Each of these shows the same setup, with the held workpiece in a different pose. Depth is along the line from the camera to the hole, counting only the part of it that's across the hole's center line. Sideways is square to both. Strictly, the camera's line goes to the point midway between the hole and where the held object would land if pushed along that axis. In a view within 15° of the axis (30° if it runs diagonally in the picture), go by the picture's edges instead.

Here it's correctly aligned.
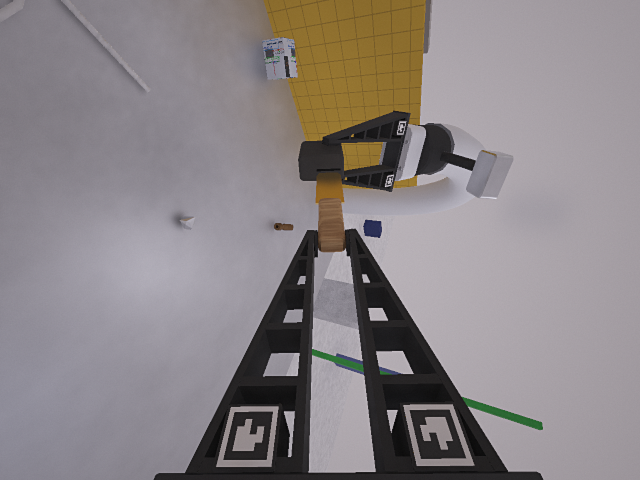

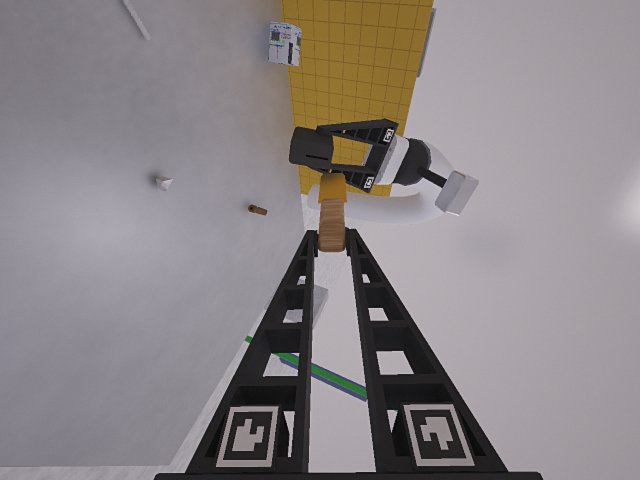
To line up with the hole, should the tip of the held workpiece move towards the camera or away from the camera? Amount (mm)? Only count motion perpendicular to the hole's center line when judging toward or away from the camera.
6.4 mm towards
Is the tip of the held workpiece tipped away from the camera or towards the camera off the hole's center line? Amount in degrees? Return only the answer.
0°
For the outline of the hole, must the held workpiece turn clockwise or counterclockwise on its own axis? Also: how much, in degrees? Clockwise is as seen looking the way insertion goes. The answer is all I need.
12° clockwise
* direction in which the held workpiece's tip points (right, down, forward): [0.05, -0.58, 0.81]

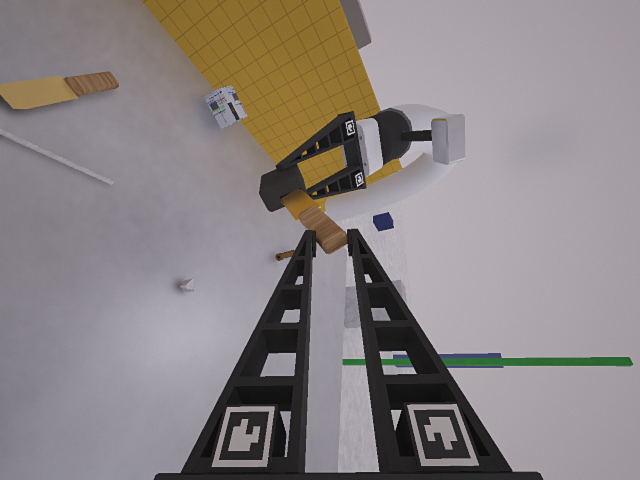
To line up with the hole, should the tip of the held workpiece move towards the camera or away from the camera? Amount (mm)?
3.2 mm away
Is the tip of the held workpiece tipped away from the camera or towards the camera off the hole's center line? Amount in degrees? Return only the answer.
6° away
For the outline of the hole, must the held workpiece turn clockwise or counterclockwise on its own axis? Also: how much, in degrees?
2° clockwise
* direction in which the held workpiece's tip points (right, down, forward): [-0.34, -0.41, 0.85]

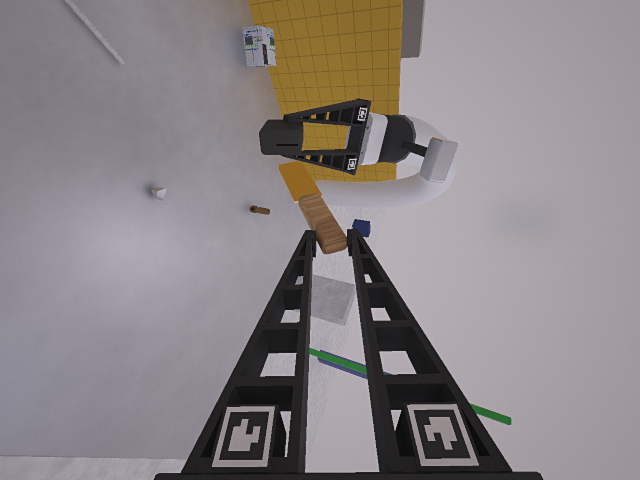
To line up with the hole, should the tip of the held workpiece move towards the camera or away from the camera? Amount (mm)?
2.6 mm away
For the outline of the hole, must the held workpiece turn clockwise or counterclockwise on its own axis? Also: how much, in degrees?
3° clockwise
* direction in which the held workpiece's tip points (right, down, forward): [-0.33, -0.65, 0.69]

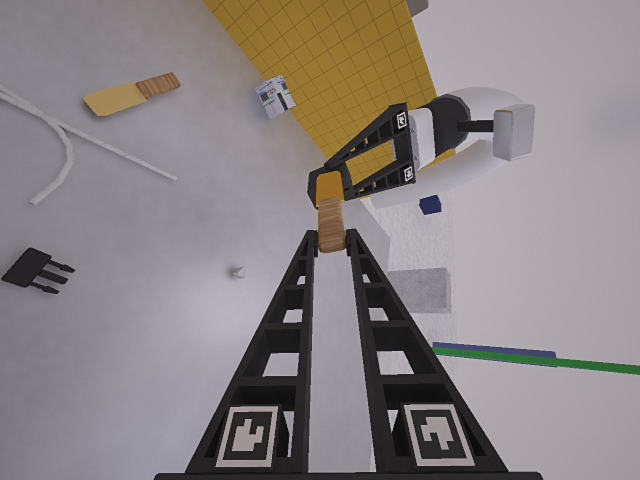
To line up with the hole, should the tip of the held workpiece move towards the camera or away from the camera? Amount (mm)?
23.1 mm away
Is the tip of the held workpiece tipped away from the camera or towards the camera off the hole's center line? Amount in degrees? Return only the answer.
0°
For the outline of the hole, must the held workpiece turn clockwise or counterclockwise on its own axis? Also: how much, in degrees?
11° counterclockwise
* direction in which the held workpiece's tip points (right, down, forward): [0.01, -0.59, 0.81]

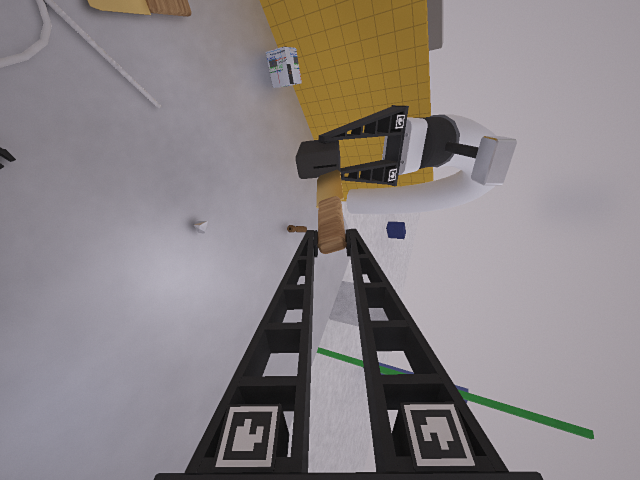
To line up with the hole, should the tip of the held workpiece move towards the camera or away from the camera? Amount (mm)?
0.5 mm away
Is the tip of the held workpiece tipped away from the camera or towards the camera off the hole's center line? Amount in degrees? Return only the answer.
1° towards
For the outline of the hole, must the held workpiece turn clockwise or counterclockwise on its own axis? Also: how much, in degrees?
13° clockwise
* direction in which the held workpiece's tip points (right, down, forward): [0.01, -0.59, 0.81]

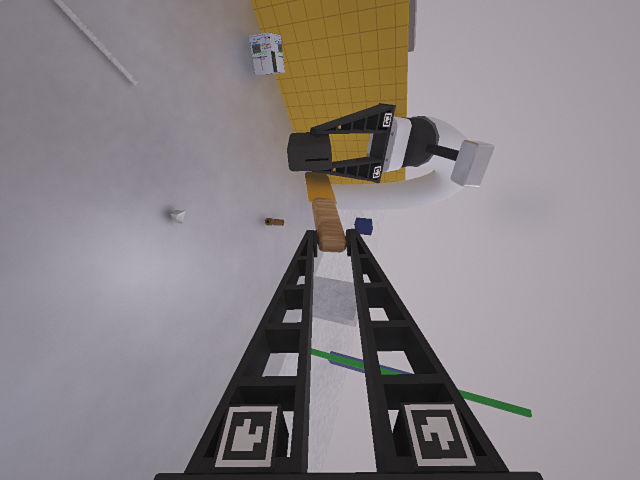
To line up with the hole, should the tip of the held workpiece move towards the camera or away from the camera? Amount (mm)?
5.1 mm towards
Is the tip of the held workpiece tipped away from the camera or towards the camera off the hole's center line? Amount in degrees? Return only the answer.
0°
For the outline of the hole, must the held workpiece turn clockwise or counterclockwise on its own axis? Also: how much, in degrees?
12° counterclockwise
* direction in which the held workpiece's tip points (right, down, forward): [-0.11, -0.59, 0.80]

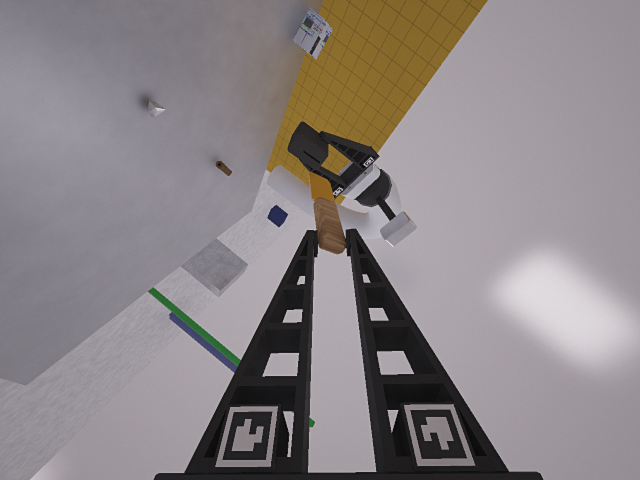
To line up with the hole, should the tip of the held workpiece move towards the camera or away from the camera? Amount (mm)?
9.8 mm away
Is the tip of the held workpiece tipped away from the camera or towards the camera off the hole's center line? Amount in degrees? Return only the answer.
5° away
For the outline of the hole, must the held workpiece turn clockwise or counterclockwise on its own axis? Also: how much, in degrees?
8° clockwise
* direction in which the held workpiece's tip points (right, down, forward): [-0.08, -0.57, 0.82]
